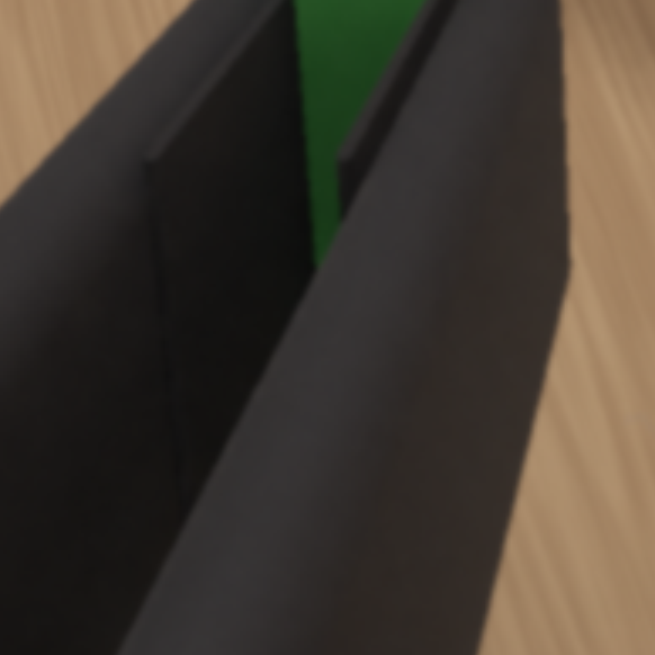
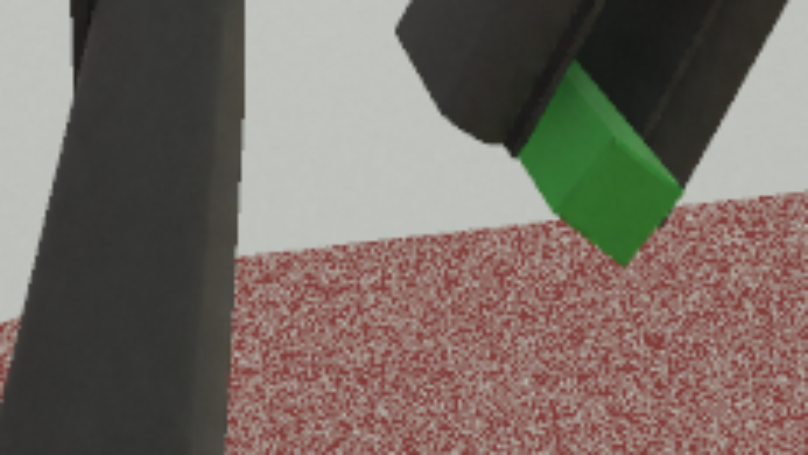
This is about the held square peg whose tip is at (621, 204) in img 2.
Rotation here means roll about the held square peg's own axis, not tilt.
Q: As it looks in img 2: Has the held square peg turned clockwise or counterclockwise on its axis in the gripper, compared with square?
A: clockwise
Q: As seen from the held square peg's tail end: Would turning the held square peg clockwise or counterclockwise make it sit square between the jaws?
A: clockwise
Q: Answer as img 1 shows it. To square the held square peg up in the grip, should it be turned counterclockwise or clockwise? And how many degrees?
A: clockwise, 11°
